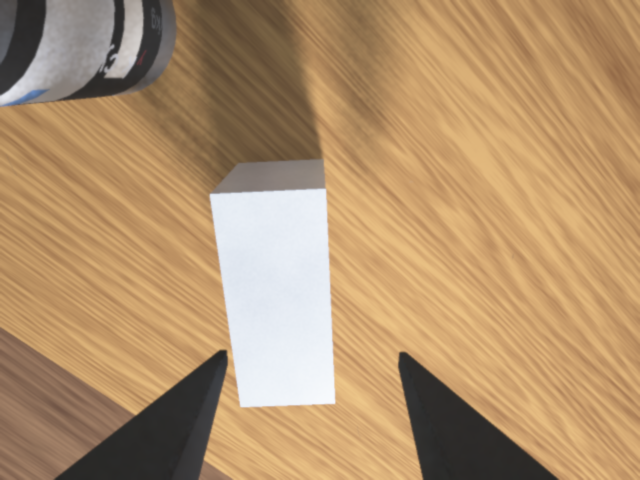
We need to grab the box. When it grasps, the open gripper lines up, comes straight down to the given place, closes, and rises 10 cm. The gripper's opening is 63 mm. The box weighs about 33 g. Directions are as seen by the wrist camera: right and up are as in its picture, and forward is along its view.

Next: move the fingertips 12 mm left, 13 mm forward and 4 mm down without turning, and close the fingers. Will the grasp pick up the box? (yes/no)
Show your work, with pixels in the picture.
Open fingertips: (204, 356) and (362, 358)
Their height above the table: 29 mm
Way in: clear.
The fingers overlap it by 19 mm from their tips.
Width at the pads: 34 mm
Once gripped, the pads press on it head-on.
Weight: about 33 g
Center of mass: (284, 277), 33 mm horizontally from the middle of where it's gripped
The pads can hold that.
Answer: yes
